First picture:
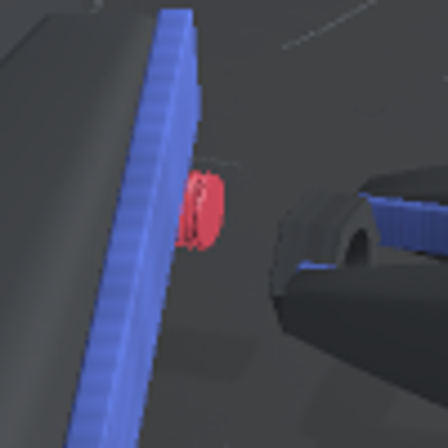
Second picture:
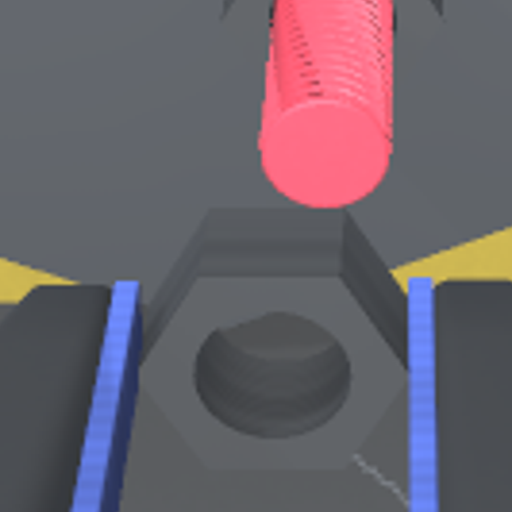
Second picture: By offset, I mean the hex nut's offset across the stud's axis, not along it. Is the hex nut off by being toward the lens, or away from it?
Away from the lens, 3.3 mm.
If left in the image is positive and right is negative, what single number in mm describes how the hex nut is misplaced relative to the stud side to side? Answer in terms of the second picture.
+2.0 mm
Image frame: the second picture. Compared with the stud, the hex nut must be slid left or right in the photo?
Right
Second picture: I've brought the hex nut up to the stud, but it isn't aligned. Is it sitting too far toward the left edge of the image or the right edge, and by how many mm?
The left edge, 2.0 mm
